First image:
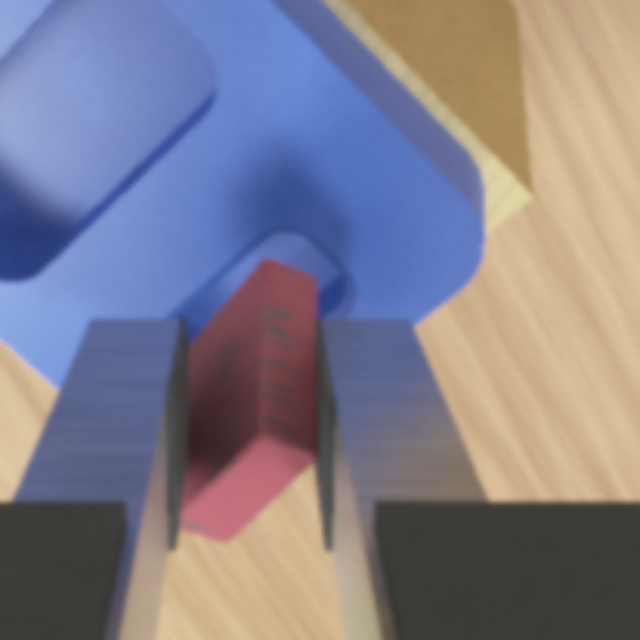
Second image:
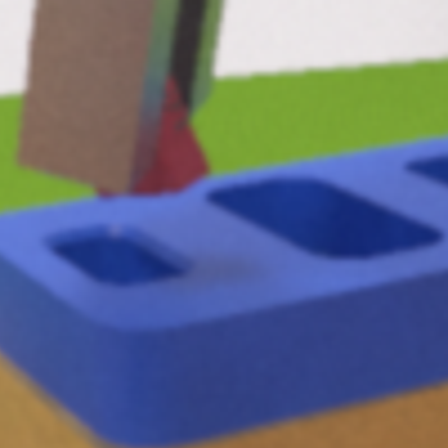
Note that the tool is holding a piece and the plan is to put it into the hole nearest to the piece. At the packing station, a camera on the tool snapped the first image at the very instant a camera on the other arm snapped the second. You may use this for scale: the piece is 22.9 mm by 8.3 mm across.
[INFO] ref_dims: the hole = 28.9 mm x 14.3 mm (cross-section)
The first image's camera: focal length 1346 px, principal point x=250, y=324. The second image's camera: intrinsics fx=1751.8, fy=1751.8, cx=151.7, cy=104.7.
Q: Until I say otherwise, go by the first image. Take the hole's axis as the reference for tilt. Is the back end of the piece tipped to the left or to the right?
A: right
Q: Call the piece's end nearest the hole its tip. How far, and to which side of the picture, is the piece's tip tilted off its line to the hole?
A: 12° to the left
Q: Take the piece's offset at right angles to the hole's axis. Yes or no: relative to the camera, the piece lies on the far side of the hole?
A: No
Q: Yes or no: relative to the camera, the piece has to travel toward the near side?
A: No
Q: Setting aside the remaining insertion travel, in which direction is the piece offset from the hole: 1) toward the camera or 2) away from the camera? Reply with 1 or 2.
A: 1
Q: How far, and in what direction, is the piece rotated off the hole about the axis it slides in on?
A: 13 degrees counterclockwise
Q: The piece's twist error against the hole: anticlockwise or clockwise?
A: The twist error is anticlockwise.
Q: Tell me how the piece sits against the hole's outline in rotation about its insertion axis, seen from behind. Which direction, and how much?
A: Counterclockwise, 13 degrees
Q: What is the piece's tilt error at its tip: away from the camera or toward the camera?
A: The tip is off by 18° toward the camera.
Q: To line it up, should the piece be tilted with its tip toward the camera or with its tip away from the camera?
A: Tilt it 18° with its tip away from the camera.
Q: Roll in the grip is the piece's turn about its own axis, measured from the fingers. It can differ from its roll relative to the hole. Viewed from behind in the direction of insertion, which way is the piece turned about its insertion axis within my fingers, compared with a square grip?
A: Clockwise
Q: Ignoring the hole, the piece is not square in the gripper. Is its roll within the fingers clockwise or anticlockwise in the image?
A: Clockwise
